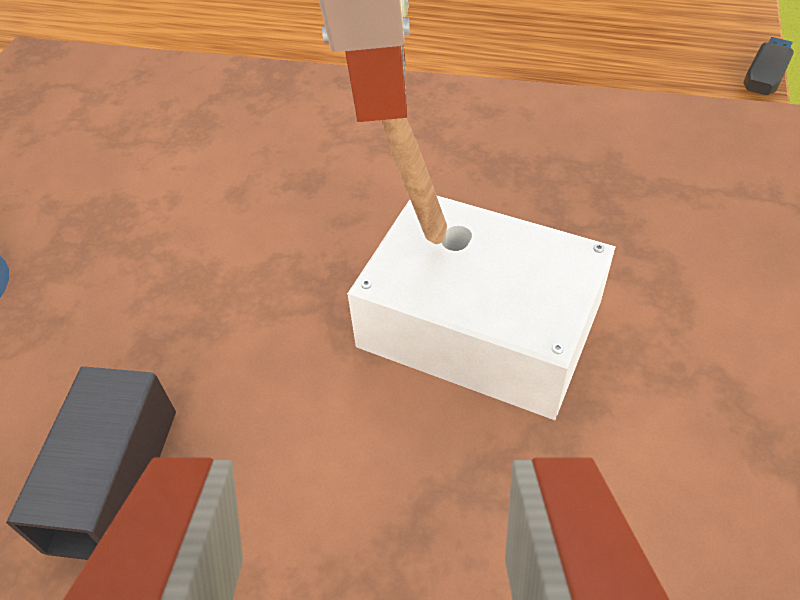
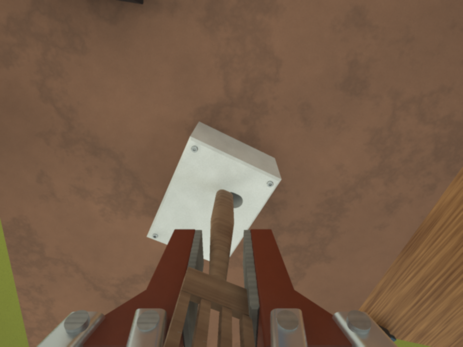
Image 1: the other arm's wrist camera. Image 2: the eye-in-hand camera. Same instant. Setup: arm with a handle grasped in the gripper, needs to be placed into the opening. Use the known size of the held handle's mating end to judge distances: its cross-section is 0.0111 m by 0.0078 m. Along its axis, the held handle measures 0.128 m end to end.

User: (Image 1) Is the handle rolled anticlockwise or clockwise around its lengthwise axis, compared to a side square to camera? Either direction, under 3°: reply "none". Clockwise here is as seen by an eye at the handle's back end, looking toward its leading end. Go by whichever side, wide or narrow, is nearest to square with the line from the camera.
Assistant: Clockwise
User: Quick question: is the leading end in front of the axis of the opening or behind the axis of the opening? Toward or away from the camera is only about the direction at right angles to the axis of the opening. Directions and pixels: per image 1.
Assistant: In front
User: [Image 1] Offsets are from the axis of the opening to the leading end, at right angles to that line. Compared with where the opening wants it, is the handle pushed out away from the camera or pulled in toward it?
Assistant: Pulled in
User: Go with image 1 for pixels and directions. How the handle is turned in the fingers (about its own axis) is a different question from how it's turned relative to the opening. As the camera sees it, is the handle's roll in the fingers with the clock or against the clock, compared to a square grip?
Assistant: with the clock
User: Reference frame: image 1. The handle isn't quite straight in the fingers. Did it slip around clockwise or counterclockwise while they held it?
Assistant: It slipped around clockwise, 23 degrees.
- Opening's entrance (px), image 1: (456, 238)
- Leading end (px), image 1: (438, 238)
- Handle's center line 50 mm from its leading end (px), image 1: (400, 138)
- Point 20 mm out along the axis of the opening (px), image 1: (457, 201)
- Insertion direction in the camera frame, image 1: [0.05, 0.63, 0.77]
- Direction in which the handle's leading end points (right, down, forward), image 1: [0.31, 0.63, 0.71]
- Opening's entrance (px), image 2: (232, 200)
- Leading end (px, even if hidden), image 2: (224, 194)
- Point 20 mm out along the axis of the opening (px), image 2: (231, 218)
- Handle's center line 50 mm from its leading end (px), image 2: (222, 225)
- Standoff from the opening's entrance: 5.4 mm
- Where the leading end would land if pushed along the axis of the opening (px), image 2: (225, 190)
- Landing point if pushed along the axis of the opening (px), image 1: (439, 247)
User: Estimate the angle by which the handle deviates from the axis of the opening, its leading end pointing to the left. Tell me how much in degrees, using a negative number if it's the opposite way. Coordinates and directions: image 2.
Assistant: 1
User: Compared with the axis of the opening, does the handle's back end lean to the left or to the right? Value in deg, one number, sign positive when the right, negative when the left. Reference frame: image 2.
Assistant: 1
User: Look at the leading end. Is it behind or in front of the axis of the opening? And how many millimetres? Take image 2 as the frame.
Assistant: In front, 7.0 mm
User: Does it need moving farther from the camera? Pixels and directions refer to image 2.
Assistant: Yes.
